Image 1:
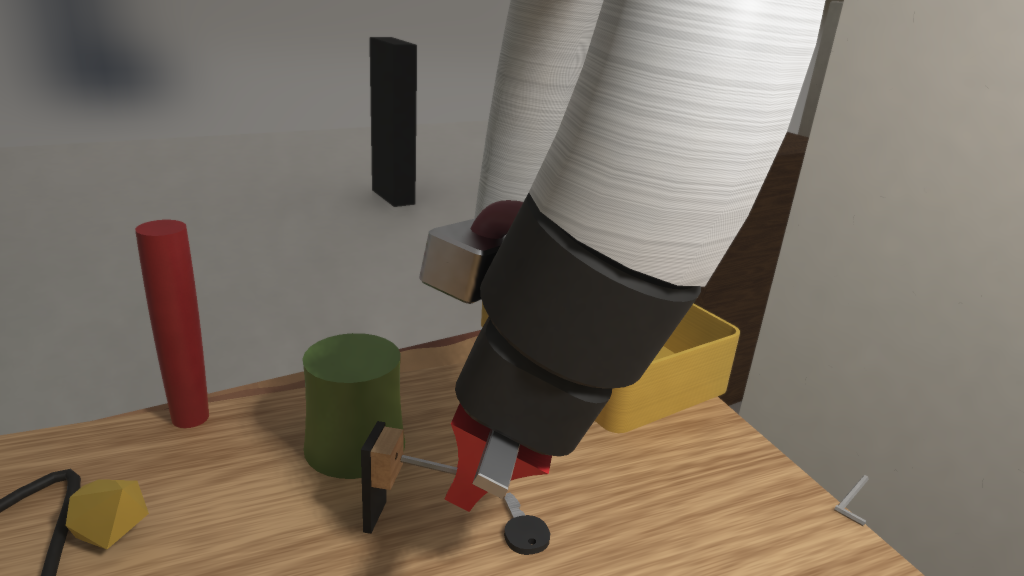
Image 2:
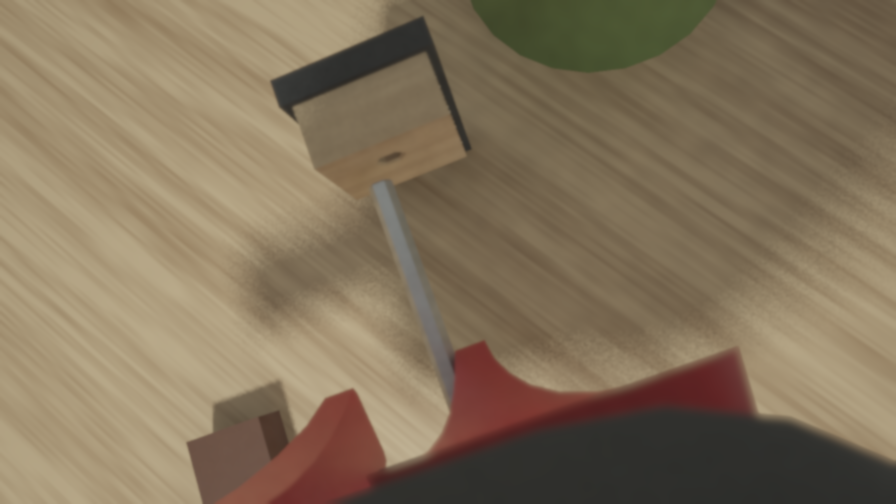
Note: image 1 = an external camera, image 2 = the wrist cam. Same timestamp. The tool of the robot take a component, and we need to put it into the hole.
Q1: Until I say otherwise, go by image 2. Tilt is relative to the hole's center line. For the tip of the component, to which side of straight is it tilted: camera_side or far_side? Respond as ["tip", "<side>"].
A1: ["tip", "camera_side"]
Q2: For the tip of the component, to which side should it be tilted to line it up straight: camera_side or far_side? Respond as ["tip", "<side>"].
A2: ["tip", "far_side"]
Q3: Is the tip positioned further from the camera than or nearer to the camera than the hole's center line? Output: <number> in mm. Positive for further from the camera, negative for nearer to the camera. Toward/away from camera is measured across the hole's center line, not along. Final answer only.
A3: -0.7
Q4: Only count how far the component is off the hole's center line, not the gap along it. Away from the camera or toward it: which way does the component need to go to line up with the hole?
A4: away
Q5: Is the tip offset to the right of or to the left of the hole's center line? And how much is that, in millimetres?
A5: 2.7 mm left
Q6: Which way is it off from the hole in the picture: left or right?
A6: Left
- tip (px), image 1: (401, 458)
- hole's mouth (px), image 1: (396, 455)
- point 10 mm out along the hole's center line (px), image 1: (416, 459)
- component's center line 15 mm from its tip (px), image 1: (432, 465)
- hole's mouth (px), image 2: (390, 158)
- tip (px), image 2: (379, 183)
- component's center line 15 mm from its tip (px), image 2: (415, 281)
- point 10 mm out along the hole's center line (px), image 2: (414, 222)
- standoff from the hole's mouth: 3.1 mm
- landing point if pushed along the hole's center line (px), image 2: (372, 163)
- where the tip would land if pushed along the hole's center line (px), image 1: (394, 457)
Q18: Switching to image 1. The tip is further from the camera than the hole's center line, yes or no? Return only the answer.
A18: no
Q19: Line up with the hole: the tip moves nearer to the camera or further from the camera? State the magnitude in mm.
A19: 2.7 mm further
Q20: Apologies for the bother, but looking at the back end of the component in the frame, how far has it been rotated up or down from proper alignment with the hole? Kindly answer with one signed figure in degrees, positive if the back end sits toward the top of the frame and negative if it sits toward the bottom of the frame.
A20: -3°
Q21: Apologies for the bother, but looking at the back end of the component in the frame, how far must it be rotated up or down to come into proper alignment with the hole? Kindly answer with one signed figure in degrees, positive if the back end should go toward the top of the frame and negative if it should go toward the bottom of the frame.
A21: +3°
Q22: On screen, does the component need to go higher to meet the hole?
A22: Yes
